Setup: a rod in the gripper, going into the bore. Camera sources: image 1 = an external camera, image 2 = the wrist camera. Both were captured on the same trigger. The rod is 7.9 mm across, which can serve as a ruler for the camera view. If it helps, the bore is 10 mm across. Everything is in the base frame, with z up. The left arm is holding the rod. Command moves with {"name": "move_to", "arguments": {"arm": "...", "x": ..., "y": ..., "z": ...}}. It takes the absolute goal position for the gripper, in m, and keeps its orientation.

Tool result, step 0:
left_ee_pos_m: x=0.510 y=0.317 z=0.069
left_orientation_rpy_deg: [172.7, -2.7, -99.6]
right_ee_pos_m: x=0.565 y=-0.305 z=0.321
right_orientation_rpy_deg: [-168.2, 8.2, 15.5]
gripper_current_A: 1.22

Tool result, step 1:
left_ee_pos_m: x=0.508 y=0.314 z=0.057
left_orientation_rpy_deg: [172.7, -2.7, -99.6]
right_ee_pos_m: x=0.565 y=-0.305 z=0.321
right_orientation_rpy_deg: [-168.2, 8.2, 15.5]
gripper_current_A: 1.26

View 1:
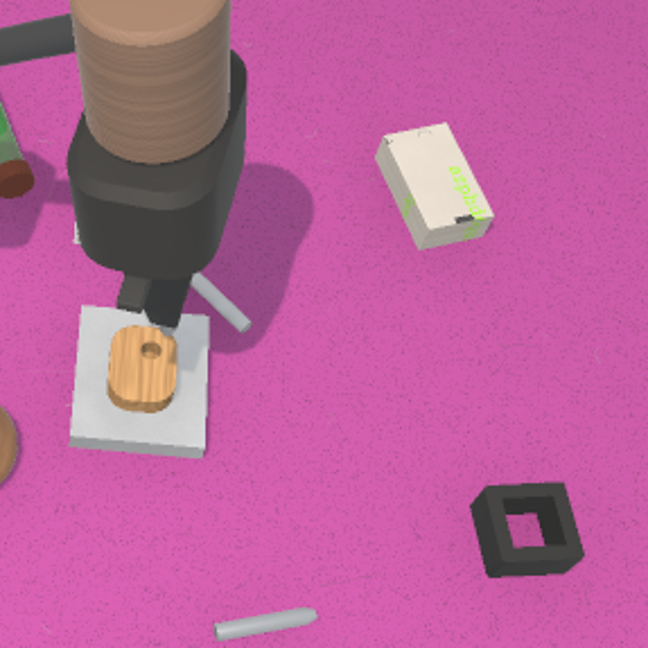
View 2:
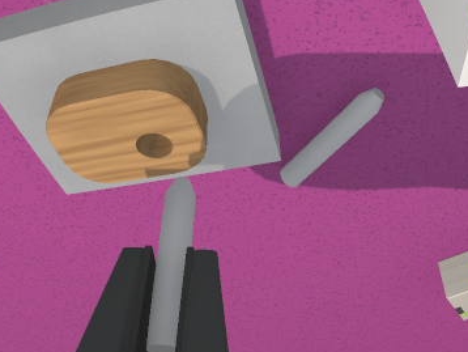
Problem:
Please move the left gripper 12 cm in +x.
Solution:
{"name": "move_to", "arguments": {"arm": "left", "x": 0.628, "y": 0.314, "z": 0.057}}
